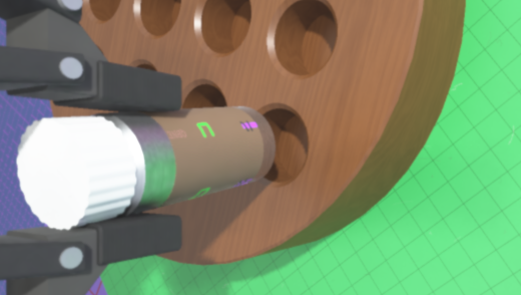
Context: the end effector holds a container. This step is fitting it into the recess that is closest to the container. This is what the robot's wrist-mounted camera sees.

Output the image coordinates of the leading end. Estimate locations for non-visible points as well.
(247, 144)
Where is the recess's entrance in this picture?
(274, 145)
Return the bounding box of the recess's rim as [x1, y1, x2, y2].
[246, 108, 304, 182]
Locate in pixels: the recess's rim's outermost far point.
(246, 143)
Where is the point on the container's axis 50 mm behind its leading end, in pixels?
(127, 163)
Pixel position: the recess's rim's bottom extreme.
(272, 182)
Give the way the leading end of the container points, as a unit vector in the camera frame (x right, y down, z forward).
[0.41, -0.14, 0.90]
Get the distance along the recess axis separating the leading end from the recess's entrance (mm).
10.6 mm
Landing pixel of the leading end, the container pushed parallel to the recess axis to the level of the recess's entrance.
(266, 145)
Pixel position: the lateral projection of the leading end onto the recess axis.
(255, 144)
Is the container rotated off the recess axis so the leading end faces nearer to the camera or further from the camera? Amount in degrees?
further, 4°
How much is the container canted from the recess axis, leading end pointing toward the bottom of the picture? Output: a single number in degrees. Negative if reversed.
-8
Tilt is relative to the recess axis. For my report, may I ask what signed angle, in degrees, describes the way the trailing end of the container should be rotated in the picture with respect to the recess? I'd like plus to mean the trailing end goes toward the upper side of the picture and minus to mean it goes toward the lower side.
+8°
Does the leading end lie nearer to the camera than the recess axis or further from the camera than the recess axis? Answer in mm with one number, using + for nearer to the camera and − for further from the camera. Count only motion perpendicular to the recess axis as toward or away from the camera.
-3.8
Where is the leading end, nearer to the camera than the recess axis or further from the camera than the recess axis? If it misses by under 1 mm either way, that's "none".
further
